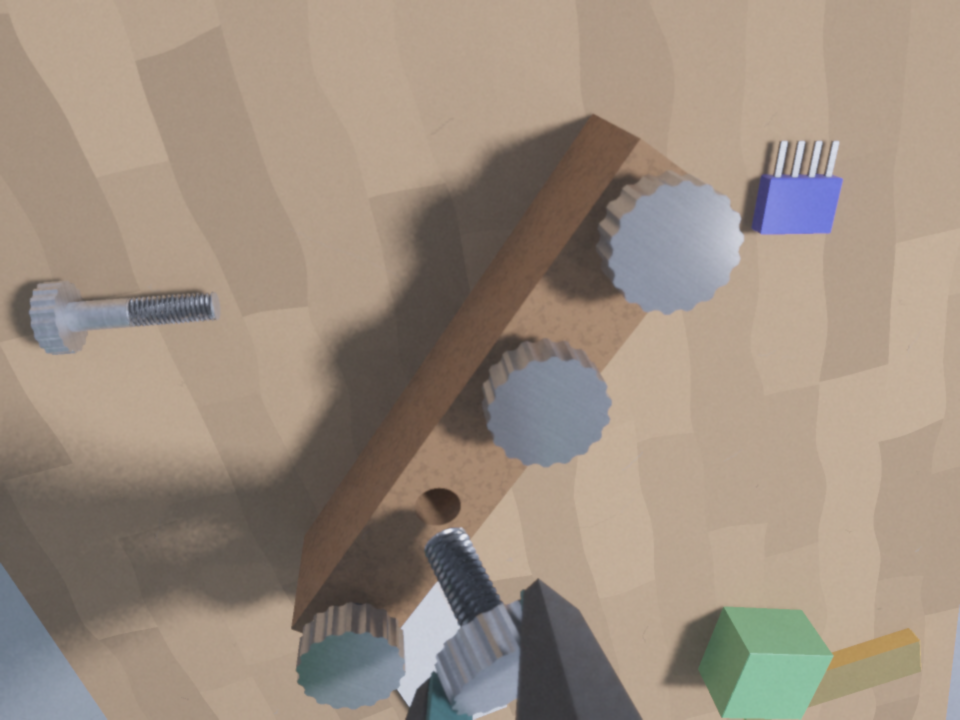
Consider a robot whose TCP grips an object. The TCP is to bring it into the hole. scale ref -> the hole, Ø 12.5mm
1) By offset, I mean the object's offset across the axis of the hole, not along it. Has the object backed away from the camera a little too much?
Yes
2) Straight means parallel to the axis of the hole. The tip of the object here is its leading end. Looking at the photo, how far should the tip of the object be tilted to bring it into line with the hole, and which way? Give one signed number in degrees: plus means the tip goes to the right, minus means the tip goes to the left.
18°
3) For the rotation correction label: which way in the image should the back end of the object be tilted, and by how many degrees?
Left, 18°
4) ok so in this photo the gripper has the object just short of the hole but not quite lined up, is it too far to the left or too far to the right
too far to the right
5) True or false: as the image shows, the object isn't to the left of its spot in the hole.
True
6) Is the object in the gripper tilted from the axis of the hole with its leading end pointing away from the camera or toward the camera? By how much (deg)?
19 degrees toward
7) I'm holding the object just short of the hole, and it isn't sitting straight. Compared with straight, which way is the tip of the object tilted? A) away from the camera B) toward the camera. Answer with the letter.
B
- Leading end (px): (444, 541)
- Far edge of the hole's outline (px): (440, 525)
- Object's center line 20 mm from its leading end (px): (478, 609)
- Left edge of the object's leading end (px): (423, 550)
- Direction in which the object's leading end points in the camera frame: [-0.43, -0.64, 0.64]
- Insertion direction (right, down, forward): [-0.12, -0.44, 0.89]
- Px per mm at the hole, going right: 3.8
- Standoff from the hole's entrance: 13 mm
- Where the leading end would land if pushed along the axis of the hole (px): (441, 508)
